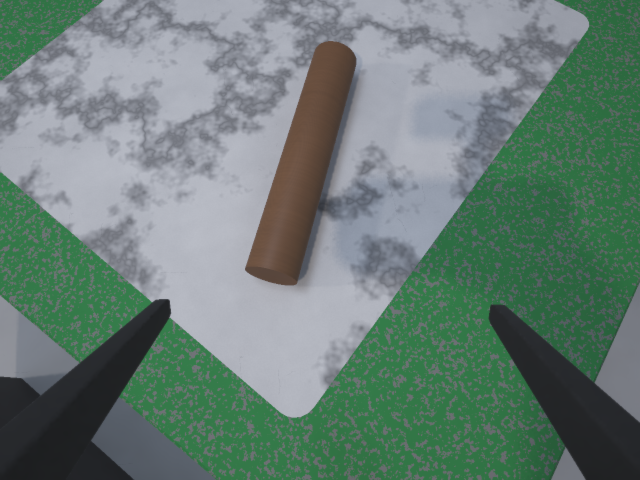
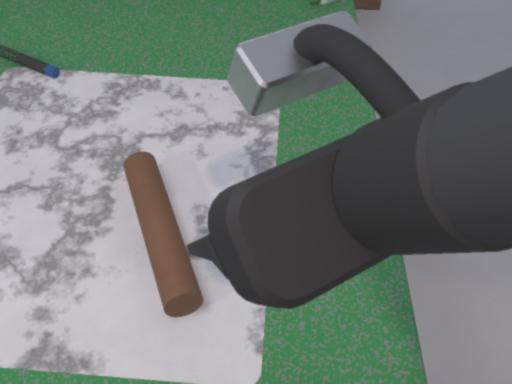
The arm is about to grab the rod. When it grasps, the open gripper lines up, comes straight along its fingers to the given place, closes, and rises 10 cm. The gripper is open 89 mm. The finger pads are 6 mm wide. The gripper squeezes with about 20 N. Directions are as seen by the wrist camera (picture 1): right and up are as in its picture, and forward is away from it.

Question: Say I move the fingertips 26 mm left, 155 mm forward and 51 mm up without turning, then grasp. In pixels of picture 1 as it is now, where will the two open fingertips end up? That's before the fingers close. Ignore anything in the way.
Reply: [214, 190] and [351, 191]

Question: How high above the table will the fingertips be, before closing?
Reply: 28 mm

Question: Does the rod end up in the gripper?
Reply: No.

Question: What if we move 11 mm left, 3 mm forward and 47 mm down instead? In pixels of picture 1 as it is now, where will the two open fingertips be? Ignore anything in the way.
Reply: [136, 466] and [446, 473]

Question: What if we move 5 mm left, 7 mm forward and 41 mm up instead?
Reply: [162, 165] and [464, 168]

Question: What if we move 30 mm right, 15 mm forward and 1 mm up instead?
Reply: [281, 295] and [566, 299]

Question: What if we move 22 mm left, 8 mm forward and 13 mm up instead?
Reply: [108, 260] and [404, 264]

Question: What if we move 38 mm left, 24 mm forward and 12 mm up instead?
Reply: [82, 261] and [347, 264]

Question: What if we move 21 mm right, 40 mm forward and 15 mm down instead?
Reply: [264, 330] and [503, 334]

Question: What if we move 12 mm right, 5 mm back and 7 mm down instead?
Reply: [208, 336] and [542, 342]

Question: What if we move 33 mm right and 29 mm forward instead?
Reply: [293, 293] and [549, 297]
